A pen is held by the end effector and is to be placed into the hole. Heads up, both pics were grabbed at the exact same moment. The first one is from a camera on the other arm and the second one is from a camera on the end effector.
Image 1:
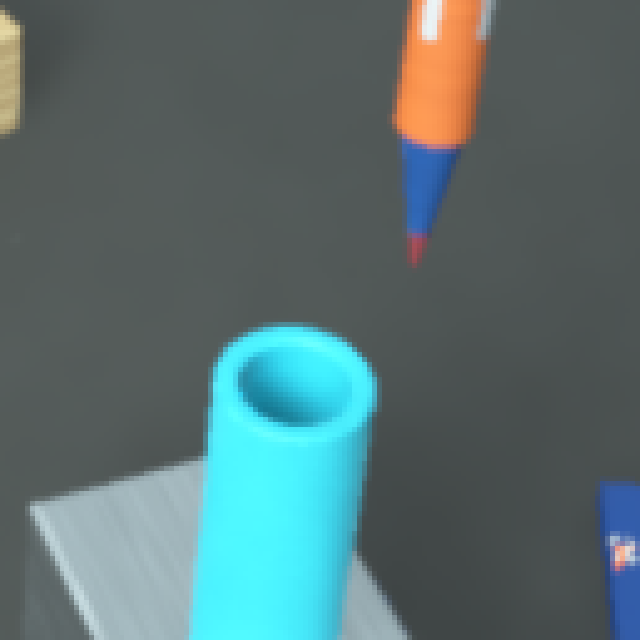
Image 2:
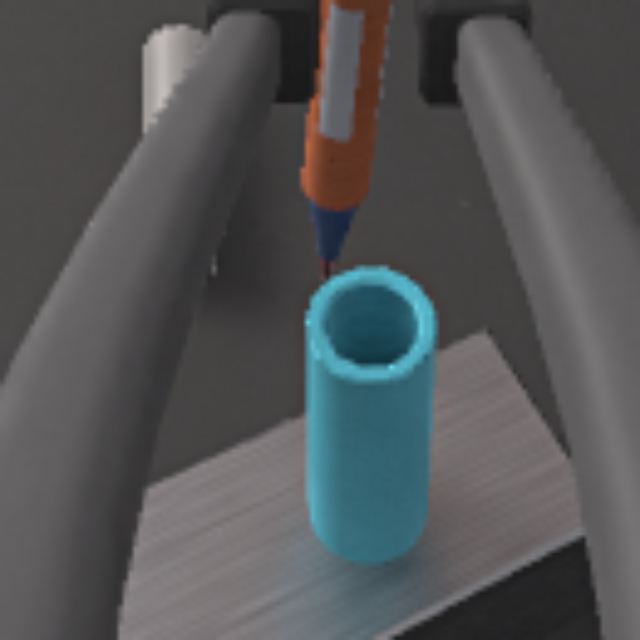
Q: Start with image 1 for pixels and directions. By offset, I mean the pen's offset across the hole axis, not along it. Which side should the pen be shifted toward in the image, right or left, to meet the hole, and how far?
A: Left, 10 mm
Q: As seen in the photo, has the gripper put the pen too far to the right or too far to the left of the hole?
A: It has put it too far to the right.
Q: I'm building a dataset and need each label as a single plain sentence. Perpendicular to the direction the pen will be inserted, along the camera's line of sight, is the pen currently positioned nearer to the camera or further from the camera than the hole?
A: It is positioned nearer to the camera.
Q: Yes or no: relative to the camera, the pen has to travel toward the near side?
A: No
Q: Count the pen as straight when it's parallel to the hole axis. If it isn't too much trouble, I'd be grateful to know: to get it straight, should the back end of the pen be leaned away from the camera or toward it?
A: Toward
